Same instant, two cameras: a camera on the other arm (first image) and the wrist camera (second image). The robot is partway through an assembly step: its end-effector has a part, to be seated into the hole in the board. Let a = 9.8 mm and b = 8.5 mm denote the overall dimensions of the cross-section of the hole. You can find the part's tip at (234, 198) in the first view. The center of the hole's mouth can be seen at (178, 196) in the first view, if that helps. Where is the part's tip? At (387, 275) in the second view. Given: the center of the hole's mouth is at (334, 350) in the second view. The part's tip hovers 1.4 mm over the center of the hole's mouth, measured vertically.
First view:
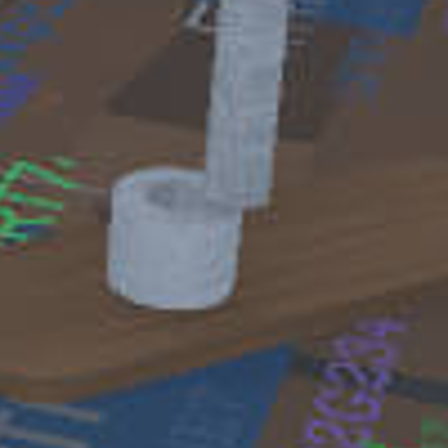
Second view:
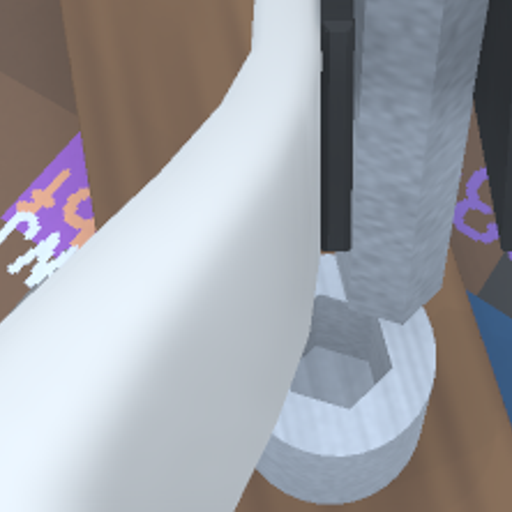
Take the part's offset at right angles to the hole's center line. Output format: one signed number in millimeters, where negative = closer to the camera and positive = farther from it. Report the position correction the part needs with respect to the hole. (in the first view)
1.7
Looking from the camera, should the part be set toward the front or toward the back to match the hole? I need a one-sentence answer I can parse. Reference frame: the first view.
It should be set toward the back.
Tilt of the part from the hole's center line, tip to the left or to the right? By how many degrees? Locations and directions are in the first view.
right, 1°
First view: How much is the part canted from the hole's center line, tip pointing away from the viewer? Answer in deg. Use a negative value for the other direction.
-1
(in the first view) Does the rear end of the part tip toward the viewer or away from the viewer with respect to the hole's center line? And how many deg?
away, 1°
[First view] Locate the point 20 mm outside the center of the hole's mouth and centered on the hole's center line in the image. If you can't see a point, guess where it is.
(193, 50)
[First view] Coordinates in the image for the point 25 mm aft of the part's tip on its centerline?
(252, 11)
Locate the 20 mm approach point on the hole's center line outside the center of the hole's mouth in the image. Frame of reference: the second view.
(346, 238)
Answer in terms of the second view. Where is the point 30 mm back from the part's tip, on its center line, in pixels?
(406, 84)
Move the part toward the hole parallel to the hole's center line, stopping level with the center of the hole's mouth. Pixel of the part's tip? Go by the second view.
(386, 283)
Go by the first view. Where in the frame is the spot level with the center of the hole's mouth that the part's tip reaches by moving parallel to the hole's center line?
(233, 208)
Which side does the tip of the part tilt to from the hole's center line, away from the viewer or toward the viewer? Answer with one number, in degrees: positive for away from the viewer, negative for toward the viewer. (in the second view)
1
